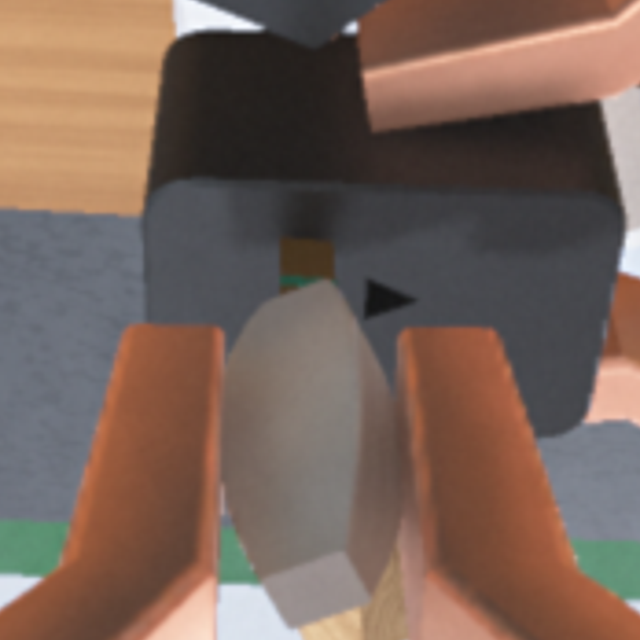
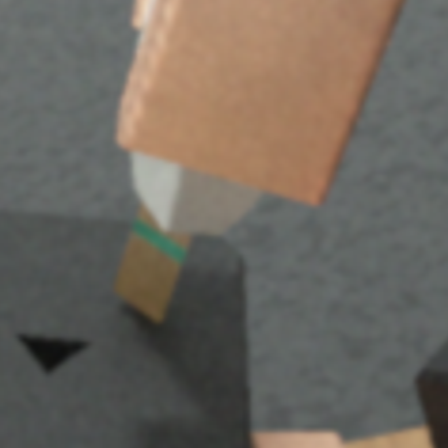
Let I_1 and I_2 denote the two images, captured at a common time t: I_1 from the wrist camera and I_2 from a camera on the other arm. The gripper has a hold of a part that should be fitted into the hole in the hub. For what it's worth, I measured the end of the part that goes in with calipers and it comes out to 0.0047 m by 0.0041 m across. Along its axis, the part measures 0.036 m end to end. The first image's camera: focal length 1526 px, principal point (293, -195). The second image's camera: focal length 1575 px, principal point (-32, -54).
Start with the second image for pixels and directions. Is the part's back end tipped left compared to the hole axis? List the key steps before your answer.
Leading end at (146, 302)
10 mm back along its center line: (184, 190)
If it were straight, that would be at (155, 183)
The difference has a component of 30.0 px right
At about 13.66 px/mm, that's 30.0 / 13.66 = 2.2 mm
Its back end leans asin(2.2 / 10) = 13° that way, so its leading end points left
Final answer: No
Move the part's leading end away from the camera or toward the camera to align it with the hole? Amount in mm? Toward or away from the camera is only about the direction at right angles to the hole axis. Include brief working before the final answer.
The second image: leading end at (146, 302), hole at (51, 350)
The first image: leading end at (304, 251), hole at (383, 299)
Let g be the gap along the axis, d the offset away from the second image's camera, and s the offset to the right in the second image
s ≈ 6.8 mm
In the second image it looks 4.0 mm out along the axis: 0.85 g + 0.53 d - 0.02 s = 4.0
In the first image it looks -6.7 mm across the axis (right is positive): -1.0 d + 0.05 s = -6.7
Solving: g = 0.5 mm, d = 7.0 mm
Final answer: Toward, 7.0 mm
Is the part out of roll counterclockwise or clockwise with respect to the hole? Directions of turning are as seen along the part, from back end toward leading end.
Counterclockwise
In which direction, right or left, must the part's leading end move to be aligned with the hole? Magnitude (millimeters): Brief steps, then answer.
Leading end at (146, 302), hole at (51, 350)
Gap along the axis ≈ 0.4 mm
Pushed straight in, it lands at (146, 307)
Its miss has a component of 91.9 px right
Scale that way ≈ 13.57 px/mm
Offset = 91.9 / 13.57 = 6.8 mm
Final answer: Left, 6.8 mm
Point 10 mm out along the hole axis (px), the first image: (387, 395)
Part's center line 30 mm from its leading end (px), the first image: (313, 518)
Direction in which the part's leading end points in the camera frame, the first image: [-0.01, -0.34, 0.94]
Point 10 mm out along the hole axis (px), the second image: (58, 225)
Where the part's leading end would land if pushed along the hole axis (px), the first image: (305, 247)
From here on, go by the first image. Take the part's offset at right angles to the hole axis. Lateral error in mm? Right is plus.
-6.9 mm
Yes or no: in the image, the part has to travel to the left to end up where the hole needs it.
No
